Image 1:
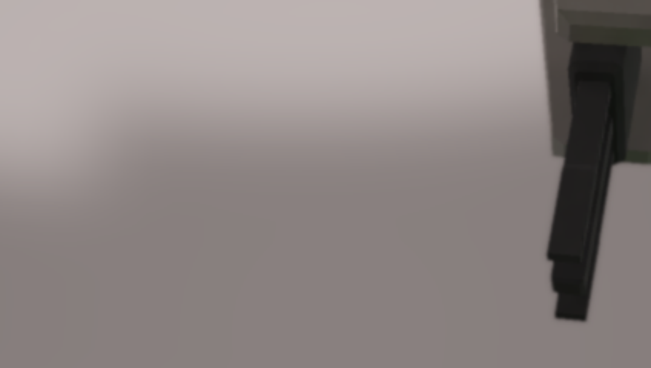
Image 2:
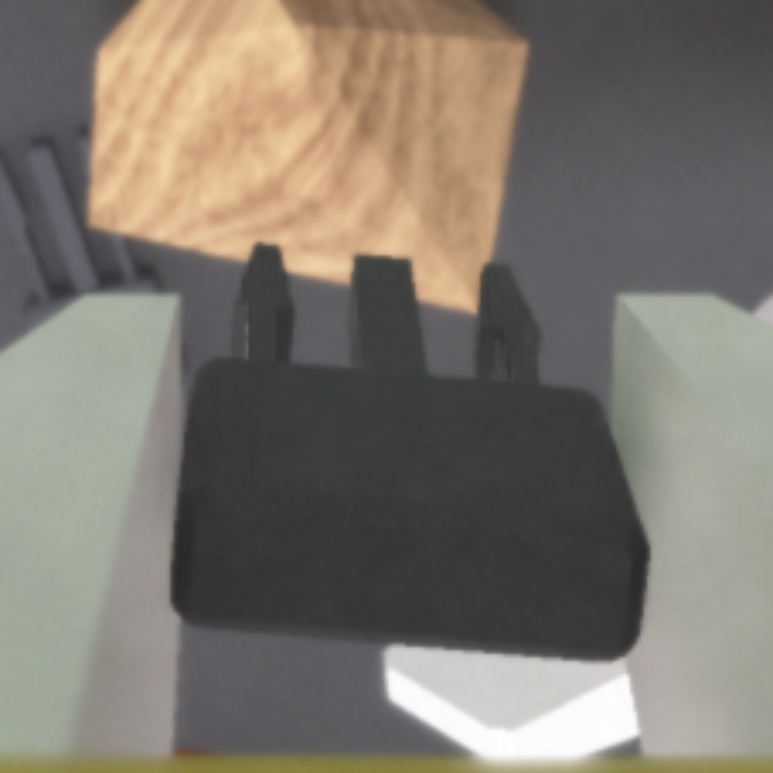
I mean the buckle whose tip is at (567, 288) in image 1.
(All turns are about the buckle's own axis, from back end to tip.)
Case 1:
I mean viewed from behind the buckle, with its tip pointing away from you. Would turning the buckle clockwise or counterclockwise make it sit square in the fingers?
Counterclockwise
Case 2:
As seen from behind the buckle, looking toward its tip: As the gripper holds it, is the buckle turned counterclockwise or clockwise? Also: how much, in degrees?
Clockwise, 5°
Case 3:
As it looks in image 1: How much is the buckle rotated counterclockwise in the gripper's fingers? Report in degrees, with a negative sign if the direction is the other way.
5
